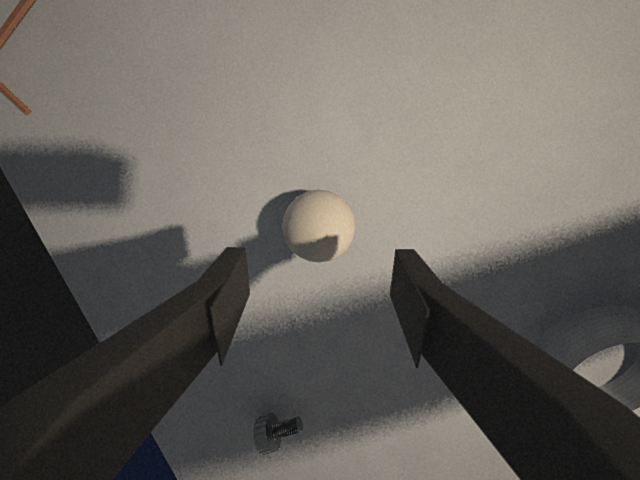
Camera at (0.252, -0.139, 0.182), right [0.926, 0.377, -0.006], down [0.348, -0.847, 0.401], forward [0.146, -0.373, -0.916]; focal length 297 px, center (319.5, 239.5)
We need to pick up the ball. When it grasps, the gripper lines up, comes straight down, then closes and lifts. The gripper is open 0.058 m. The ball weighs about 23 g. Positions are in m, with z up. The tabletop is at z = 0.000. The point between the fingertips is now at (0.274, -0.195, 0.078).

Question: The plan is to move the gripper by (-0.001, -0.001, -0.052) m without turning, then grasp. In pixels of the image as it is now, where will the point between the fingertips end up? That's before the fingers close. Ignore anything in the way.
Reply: (318, 226)

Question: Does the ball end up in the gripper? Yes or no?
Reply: Yes

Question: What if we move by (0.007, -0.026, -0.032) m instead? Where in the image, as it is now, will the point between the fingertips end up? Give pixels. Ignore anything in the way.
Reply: (314, 286)

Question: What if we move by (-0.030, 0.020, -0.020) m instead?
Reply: (273, 187)

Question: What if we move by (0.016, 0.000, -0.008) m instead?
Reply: (353, 275)

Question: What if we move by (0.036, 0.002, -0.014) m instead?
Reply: (393, 280)
